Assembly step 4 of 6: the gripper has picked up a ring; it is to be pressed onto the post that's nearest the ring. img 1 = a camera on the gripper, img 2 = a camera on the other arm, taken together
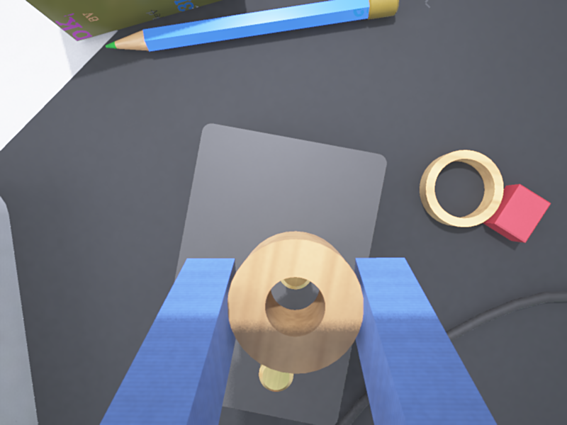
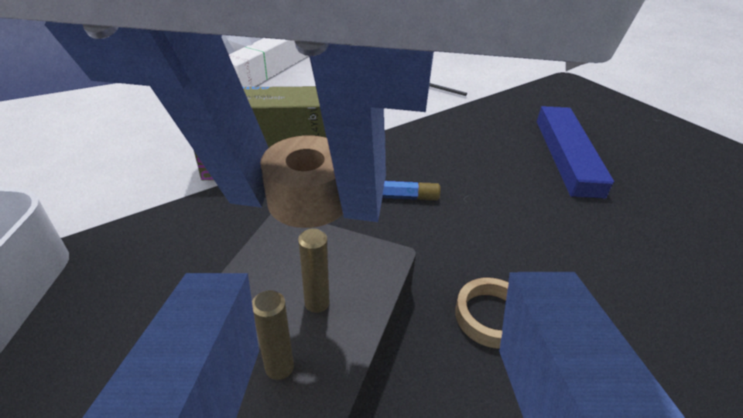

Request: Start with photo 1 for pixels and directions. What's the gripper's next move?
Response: It's lined up and straight, so guide it straight on.
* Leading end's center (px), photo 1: [294, 286]
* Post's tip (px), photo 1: [295, 272]
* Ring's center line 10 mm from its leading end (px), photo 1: [295, 298]
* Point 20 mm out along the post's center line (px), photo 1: [296, 289]
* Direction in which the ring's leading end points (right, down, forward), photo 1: [0.03, -0.04, 1.00]
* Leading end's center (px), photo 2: [308, 200]
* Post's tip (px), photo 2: [312, 236]
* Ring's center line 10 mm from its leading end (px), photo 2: [306, 175]
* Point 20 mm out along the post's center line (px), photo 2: [309, 190]
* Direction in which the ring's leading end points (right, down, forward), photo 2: [-0.01, 0.74, 0.67]
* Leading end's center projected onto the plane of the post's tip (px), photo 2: [311, 236]
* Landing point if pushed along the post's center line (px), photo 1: [294, 273]
